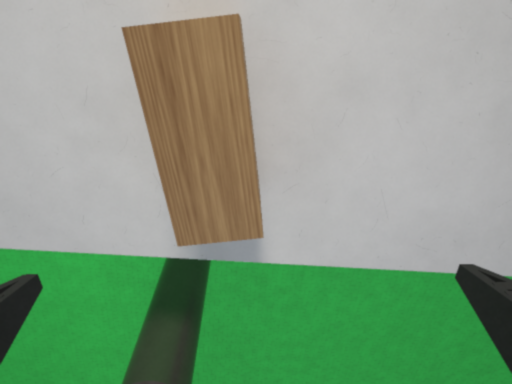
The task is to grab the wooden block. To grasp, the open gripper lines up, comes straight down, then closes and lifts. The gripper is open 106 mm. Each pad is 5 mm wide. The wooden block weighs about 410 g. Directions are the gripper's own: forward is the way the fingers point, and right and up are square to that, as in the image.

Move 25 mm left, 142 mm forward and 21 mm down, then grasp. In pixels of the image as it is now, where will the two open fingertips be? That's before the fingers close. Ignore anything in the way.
(132, 159) and (290, 157)

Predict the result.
It's held firmly, and lifts cleanly.
